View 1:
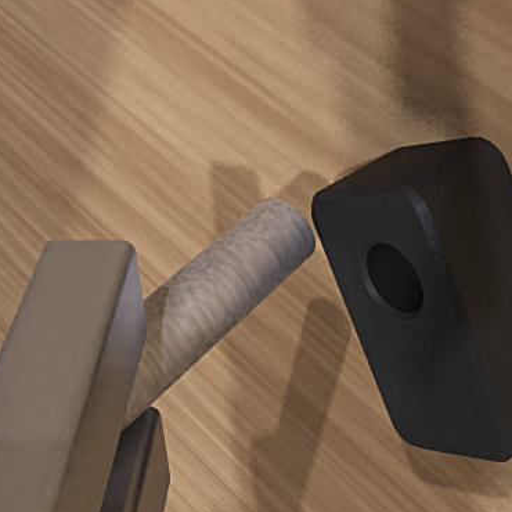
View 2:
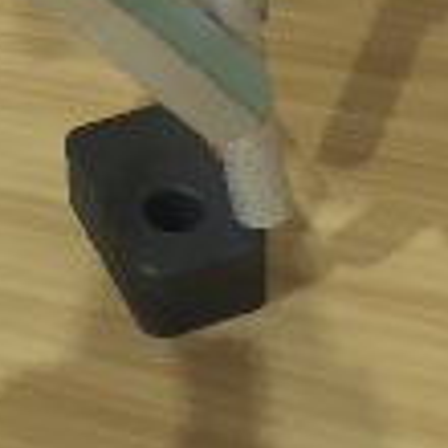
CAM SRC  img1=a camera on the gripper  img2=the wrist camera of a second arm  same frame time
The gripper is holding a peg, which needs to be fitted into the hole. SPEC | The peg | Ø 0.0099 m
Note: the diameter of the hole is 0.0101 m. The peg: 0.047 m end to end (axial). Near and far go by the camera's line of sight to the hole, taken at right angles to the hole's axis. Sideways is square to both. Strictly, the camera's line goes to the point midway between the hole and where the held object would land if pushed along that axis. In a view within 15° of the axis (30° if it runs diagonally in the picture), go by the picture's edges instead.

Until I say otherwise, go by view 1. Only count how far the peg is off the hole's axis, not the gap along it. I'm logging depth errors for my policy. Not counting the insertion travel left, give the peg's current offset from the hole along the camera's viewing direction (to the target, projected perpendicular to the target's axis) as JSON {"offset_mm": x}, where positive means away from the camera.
{"offset_mm": 8.3}

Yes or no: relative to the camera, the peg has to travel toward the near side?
Yes

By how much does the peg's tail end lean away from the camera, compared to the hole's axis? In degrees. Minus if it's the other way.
-2

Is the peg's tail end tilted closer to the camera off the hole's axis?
yes

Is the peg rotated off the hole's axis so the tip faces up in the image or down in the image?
up

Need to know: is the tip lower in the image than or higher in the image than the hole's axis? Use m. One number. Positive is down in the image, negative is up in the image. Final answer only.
-0.0130

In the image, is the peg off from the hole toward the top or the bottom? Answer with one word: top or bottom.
top
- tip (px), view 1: (286, 228)
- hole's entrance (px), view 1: (390, 280)
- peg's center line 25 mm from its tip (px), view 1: (155, 344)
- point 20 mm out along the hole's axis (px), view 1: (274, 356)
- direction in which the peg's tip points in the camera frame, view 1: [0.57, -0.54, 0.62]
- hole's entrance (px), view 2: (173, 208)
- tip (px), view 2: (263, 209)
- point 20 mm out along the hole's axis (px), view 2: (170, 121)
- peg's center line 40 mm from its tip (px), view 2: (225, 8)
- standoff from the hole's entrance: 0.0044 m
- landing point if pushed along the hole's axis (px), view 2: (263, 228)
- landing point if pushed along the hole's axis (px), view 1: (310, 215)
